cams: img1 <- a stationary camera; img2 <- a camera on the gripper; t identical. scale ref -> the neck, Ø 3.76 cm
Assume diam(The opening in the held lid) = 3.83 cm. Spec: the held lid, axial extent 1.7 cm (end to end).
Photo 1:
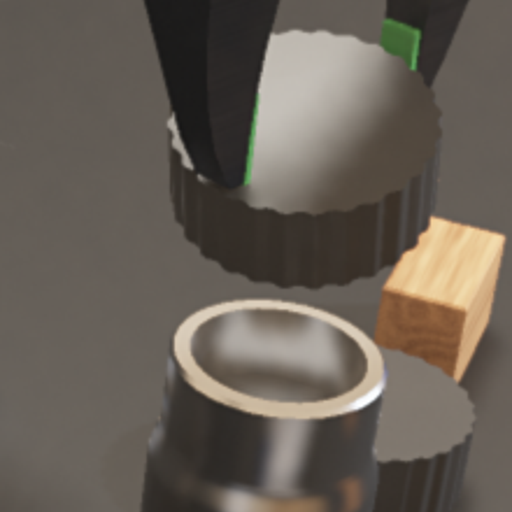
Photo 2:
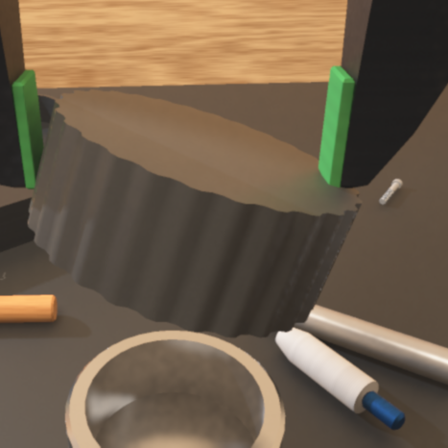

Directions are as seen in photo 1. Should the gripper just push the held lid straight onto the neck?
Not yet. Tilt the held lid's tail end 5° to the right and 18° further from the camera, pivoting on its leading end. Then push it straight on.
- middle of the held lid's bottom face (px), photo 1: [302, 192]
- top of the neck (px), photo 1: [278, 353]
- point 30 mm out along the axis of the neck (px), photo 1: [301, 198]
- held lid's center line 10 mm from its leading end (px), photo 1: [304, 148]
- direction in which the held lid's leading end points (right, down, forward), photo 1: [0.02, 0.71, 0.70]
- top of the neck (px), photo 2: [174, 399]
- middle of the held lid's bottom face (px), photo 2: [172, 244]
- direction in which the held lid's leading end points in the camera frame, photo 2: [-0.28, 0.90, 0.33]
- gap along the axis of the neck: 3.10 cm
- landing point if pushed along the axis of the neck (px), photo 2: [174, 399]
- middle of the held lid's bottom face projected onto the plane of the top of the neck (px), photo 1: [279, 353]
